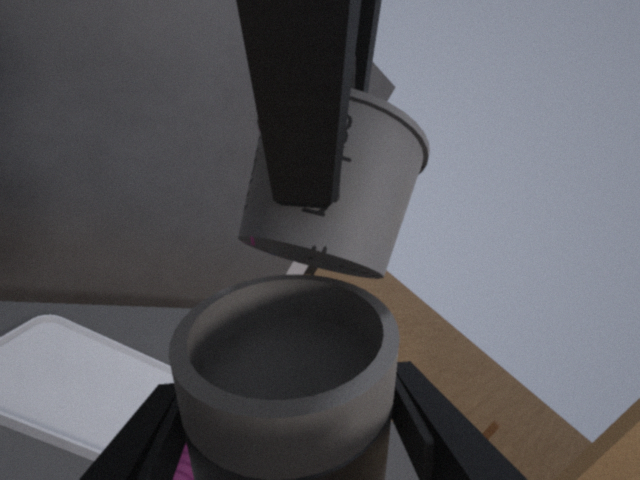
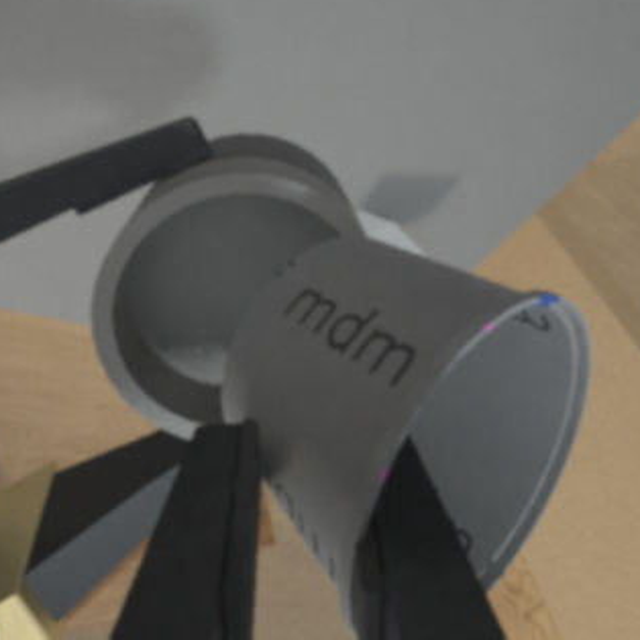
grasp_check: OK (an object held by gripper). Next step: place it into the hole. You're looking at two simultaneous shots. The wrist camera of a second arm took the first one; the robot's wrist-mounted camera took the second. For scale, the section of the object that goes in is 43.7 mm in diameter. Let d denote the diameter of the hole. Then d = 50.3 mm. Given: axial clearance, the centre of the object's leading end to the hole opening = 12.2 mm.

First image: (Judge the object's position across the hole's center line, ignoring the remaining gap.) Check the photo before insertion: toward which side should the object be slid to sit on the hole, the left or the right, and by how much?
The left, 6.8 mm
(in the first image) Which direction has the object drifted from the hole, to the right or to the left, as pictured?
It has drifted to the right.
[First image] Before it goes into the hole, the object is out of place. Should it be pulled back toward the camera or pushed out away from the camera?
Pulled back
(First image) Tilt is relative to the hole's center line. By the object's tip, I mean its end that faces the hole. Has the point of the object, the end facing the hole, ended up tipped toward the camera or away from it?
Toward the camera
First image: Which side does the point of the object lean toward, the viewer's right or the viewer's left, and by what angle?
The viewer's left, 17°
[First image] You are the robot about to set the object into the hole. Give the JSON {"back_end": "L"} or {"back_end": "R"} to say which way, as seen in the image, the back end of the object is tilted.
{"back_end": "R"}
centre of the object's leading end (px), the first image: (310, 259)
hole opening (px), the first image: (288, 322)
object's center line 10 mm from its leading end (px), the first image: (319, 227)
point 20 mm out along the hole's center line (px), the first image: (284, 253)
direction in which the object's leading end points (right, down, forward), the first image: [-0.26, 0.95, -0.18]
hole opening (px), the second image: (244, 315)
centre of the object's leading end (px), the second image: (326, 346)
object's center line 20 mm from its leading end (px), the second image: (402, 404)
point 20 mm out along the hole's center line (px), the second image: (241, 367)
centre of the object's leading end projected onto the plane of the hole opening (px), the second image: (320, 317)
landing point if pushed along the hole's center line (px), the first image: (311, 295)
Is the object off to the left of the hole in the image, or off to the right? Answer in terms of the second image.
It's off to the right.
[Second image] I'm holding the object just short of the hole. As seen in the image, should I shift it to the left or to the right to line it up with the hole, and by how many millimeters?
To the left, 15.0 mm
